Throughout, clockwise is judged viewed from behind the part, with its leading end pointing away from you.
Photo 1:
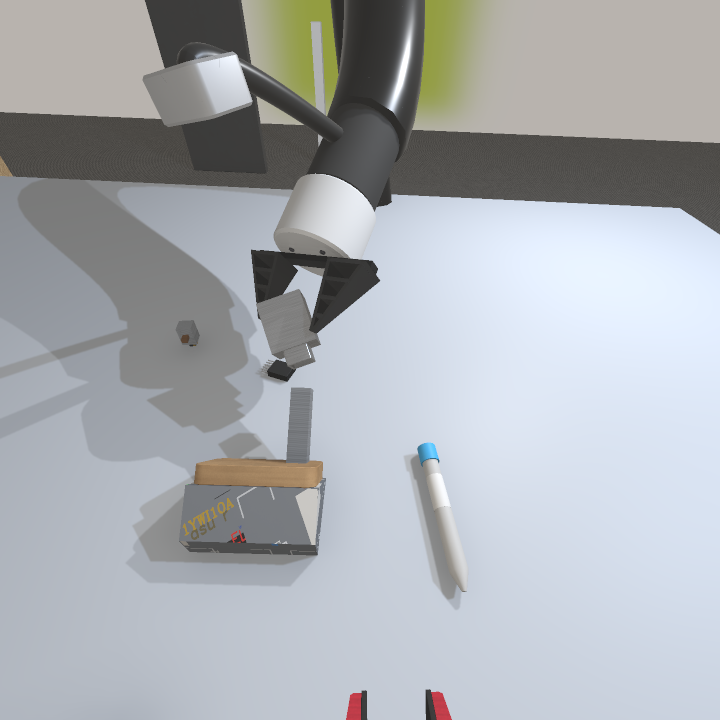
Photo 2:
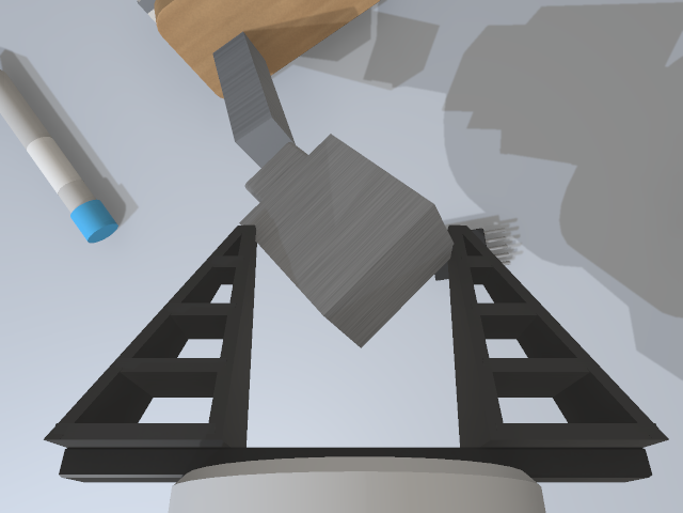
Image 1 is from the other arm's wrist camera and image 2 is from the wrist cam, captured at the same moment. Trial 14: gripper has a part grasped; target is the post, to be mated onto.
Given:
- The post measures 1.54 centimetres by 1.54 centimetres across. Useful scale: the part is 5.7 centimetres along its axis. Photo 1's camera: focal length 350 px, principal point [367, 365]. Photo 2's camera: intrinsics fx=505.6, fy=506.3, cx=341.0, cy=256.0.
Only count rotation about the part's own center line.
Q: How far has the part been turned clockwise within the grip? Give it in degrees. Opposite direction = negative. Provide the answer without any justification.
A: -30.4
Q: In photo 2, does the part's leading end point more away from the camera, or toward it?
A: away
